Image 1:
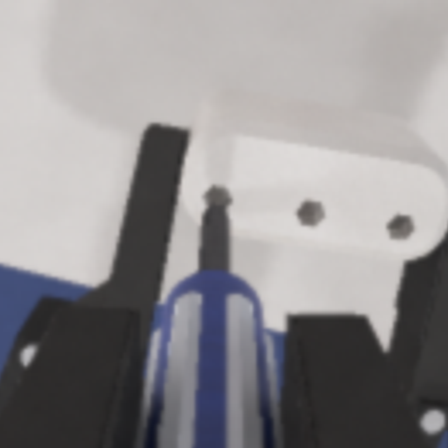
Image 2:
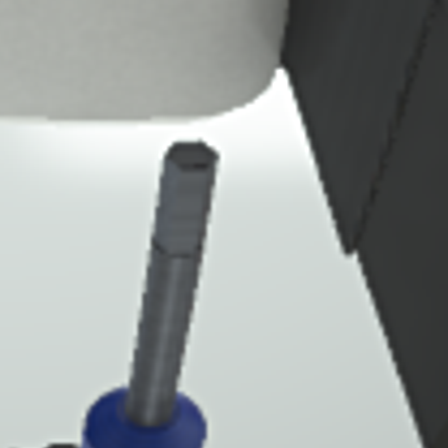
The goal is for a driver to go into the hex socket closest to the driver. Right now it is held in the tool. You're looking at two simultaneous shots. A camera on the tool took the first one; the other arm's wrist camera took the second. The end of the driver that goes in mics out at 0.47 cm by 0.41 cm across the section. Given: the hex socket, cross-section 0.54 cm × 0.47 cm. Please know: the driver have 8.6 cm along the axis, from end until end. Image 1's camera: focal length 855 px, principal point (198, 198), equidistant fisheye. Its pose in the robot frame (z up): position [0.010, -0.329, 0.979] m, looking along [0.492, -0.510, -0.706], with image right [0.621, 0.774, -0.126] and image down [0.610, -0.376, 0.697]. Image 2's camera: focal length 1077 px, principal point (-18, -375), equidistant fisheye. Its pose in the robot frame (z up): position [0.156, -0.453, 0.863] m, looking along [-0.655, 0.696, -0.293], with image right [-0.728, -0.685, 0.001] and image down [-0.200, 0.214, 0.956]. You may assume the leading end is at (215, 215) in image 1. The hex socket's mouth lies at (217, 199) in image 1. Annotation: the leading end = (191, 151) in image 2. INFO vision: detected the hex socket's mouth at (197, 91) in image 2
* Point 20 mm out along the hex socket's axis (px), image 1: (216, 240)
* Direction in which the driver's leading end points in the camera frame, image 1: [0.03, -0.31, 0.95]
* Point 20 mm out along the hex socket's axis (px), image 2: (171, 266)
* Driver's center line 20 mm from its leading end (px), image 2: (166, 314)
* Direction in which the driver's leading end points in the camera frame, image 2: [0.02, -0.98, -0.18]
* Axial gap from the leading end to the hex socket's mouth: 5.5 mm
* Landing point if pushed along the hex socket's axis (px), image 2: (199, 99)
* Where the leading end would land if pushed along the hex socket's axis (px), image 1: (216, 205)
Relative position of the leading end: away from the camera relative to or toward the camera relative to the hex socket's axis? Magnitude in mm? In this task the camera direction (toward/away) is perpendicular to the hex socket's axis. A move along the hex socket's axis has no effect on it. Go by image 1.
1.1 mm away
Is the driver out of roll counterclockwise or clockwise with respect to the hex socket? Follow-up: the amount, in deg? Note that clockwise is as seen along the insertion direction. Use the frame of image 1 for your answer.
Unclear from this view: somewhere between 7 deg clockwise and 24 deg counterclockwise. A closer look or another angle would help.
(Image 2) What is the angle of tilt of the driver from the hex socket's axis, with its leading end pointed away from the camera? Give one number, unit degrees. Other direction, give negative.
0
